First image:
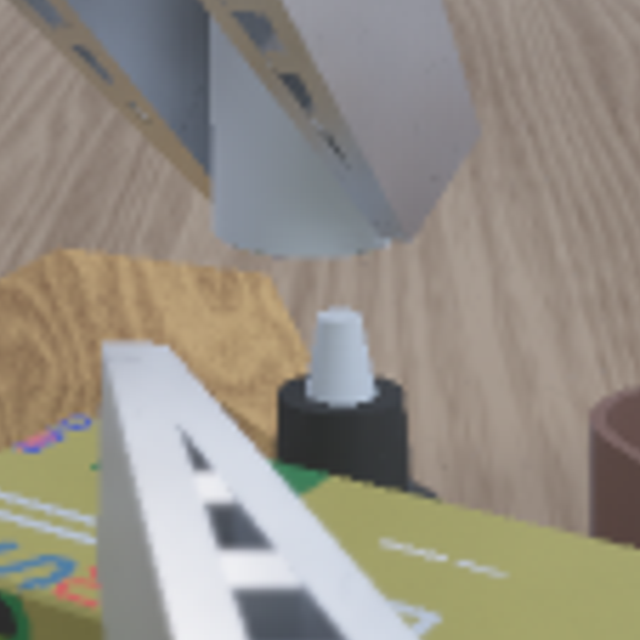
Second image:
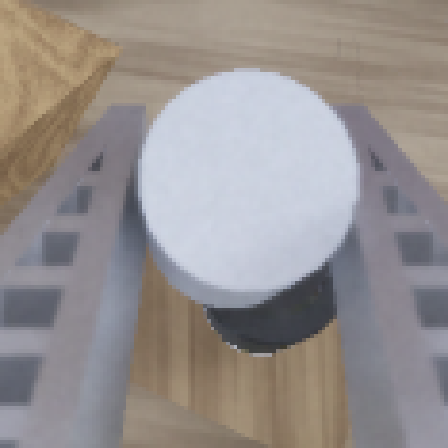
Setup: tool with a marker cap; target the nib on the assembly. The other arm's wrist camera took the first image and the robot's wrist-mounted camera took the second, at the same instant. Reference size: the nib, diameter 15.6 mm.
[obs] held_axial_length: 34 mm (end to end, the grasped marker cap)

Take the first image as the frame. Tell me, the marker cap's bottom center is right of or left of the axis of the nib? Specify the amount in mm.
3.6 mm left

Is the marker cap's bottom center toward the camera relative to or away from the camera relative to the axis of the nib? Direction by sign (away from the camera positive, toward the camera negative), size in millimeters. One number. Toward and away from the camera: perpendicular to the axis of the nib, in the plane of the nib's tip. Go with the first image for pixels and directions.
6.3

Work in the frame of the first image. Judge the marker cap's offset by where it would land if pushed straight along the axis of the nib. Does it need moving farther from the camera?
No.
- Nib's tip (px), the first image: (339, 315)
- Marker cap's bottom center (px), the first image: (304, 230)
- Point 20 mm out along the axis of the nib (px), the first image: (334, 139)
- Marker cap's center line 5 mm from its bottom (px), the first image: (304, 188)
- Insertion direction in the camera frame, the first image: [0.06, 0.99, 0.16]
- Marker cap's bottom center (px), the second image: (230, 219)
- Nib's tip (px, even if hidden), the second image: (282, 246)
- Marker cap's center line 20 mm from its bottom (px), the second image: (240, 197)
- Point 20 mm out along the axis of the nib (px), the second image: (292, 227)
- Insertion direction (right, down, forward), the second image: [-0.01, 0.37, 0.93]
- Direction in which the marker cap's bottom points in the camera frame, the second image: [-0.06, 0.36, 0.93]
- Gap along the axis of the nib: 8.0 mm
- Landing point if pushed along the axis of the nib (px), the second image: (229, 227)
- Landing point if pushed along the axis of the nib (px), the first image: (306, 298)
